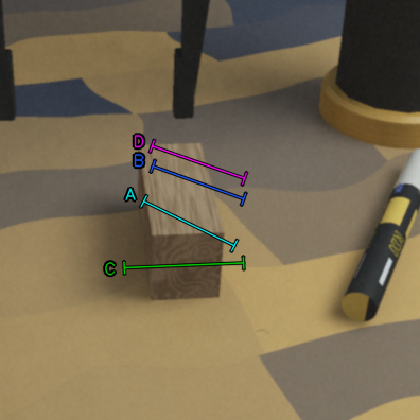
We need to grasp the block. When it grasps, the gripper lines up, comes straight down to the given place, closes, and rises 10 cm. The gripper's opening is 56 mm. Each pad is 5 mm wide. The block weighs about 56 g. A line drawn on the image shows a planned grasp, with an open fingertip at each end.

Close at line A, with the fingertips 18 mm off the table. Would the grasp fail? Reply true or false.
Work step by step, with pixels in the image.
Open fingertips: (143, 201) and (234, 245)
Way in: a finger hits the block at (147, 166).
Answer: true
